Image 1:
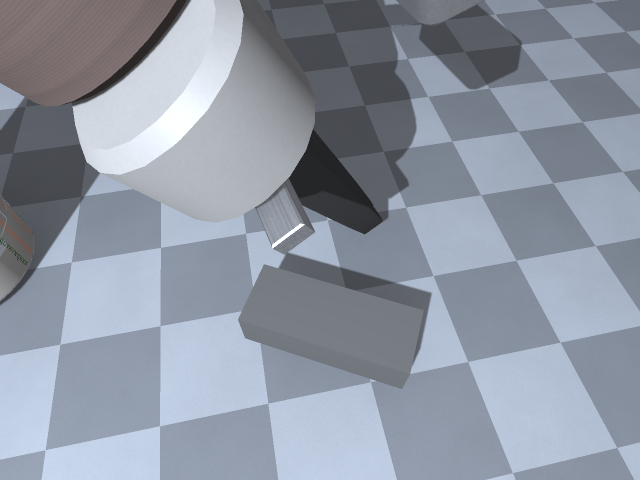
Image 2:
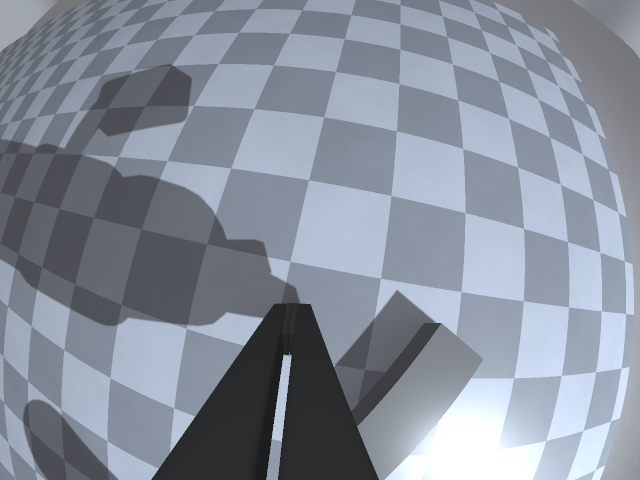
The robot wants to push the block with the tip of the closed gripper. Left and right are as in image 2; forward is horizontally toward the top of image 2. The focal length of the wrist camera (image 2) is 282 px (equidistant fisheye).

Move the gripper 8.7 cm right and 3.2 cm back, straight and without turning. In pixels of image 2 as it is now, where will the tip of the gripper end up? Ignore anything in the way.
(477, 371)

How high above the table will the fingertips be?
0.5 cm

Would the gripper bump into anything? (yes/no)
yes
